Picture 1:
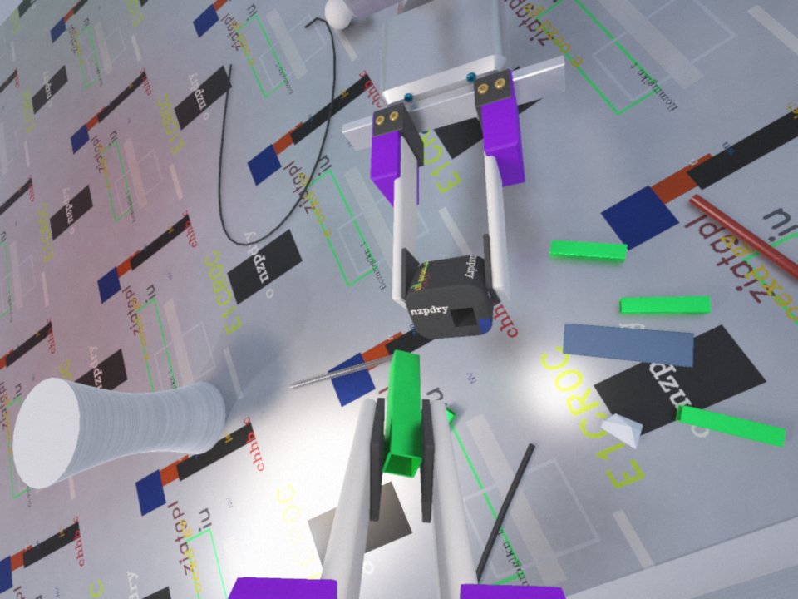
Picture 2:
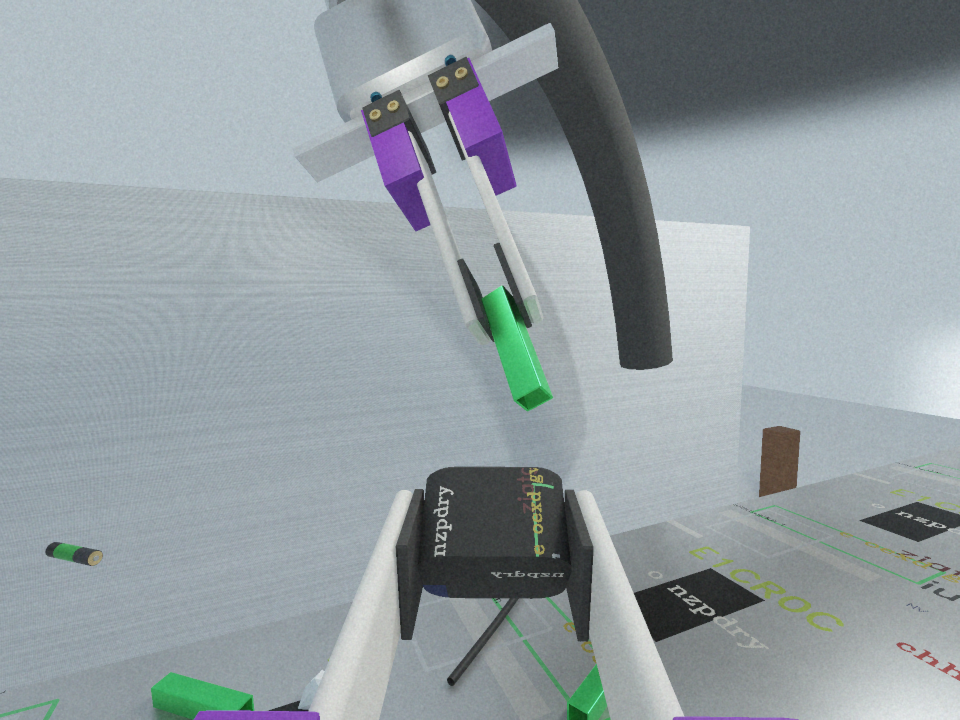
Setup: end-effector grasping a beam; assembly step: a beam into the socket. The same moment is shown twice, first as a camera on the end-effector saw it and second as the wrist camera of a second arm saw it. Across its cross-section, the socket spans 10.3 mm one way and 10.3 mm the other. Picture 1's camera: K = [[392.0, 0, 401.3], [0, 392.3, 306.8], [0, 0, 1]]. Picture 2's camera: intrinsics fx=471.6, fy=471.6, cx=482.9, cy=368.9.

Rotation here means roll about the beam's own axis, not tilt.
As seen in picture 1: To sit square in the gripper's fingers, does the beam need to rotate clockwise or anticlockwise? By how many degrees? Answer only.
anticlockwise, 13.5 deg
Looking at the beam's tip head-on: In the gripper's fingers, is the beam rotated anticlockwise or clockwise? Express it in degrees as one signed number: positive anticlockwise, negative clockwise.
13.5
